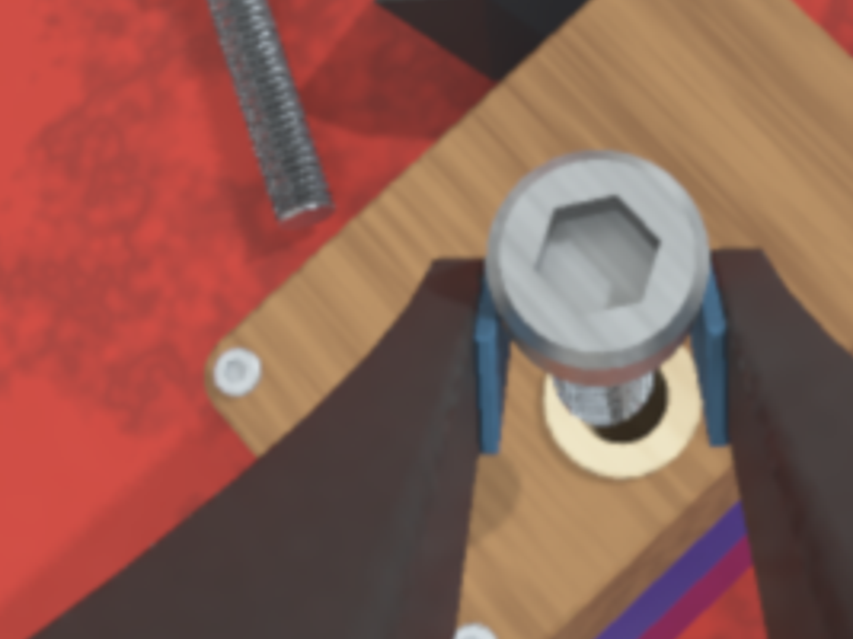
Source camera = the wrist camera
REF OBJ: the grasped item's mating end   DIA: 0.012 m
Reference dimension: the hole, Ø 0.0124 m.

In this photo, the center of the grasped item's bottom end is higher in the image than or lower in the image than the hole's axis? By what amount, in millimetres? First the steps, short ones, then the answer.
Tip at [601, 376], hole at [621, 396]
Gap along the axis ≈ 20.5 mm
Pushed straight in, it lands at [622, 397]
Its miss has a component of 1.0 px toward the bottom of the picture
Scale that way ≈ 7.81 px/mm
Offset = 1.0 / 7.81 = 0.1 mm
Final answer: lower, 0.1 mm
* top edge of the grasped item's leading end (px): [601, 327]
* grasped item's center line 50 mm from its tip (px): [599, 297]
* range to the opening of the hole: 24.2 cm
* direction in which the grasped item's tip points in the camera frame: [0.00, 0.28, 0.96]
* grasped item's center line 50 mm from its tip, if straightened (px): [530, 304]
